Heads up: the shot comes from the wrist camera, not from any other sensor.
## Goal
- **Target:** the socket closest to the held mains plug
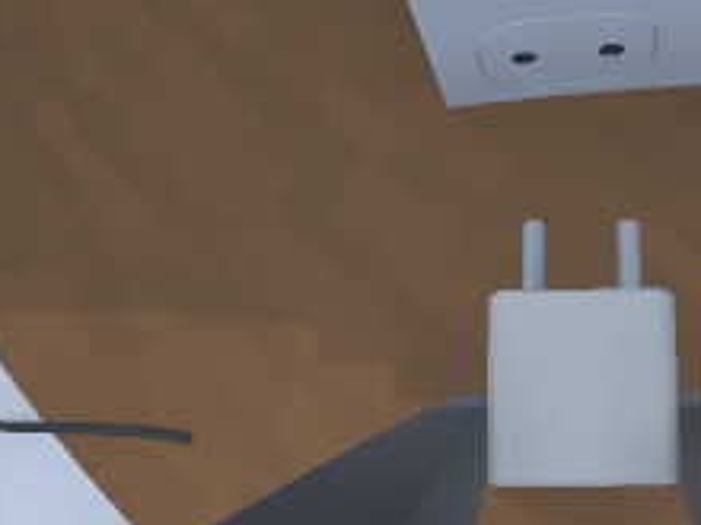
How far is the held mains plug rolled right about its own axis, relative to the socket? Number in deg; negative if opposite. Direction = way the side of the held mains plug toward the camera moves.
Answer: -1

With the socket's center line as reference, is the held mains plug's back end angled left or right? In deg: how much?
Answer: 5° left

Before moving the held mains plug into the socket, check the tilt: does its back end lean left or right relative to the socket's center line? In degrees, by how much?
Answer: 5° left

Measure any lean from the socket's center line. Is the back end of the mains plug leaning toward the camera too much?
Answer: Yes

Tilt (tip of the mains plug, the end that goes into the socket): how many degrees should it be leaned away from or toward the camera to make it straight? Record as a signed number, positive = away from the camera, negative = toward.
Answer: -7°
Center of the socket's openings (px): (568, 53)
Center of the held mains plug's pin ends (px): (580, 222)
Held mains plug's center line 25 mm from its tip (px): (581, 343)
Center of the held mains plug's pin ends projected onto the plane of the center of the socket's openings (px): (562, 57)
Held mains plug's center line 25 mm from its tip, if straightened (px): (594, 344)
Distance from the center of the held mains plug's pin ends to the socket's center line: 2 mm
